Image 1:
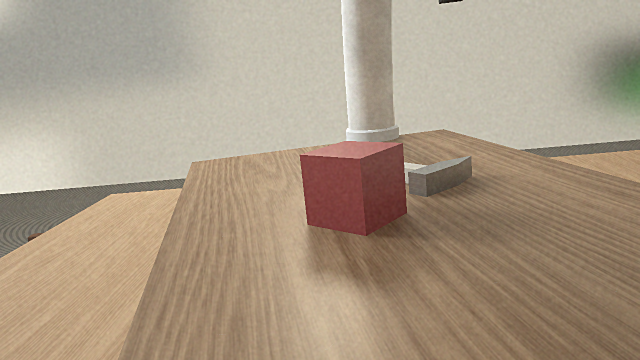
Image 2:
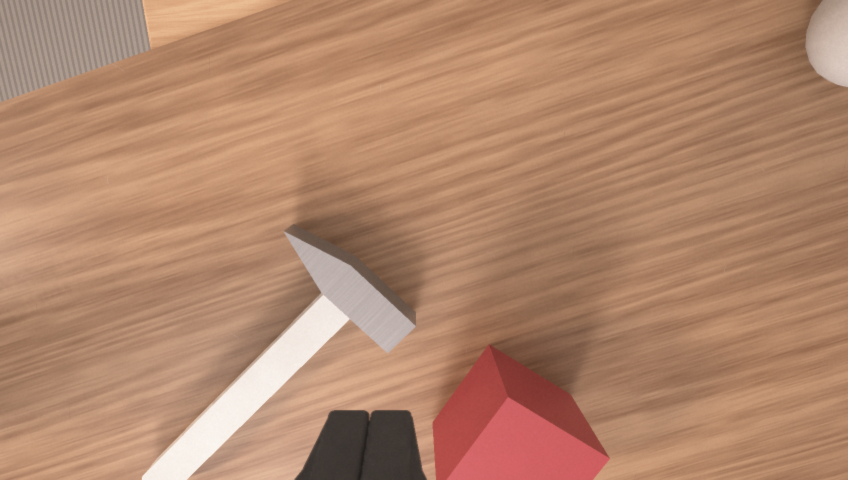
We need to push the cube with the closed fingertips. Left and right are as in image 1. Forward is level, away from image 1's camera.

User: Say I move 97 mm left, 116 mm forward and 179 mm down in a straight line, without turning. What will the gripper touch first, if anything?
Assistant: The hammer
